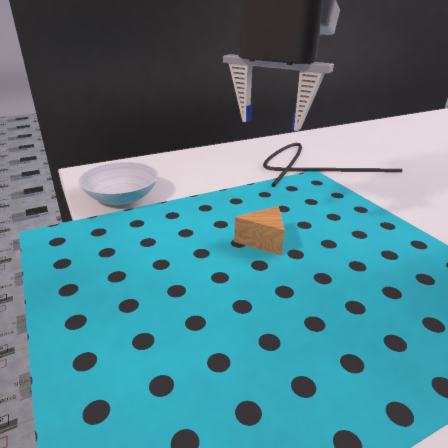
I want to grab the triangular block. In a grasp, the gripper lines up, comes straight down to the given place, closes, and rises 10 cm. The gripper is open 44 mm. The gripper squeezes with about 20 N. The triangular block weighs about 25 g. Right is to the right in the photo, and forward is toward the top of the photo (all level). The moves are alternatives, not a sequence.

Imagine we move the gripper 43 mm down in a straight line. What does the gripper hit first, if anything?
Nothing

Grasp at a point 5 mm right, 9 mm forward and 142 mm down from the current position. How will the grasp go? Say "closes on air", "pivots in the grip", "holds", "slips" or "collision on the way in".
collision on the way in

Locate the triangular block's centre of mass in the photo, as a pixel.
[264, 229]
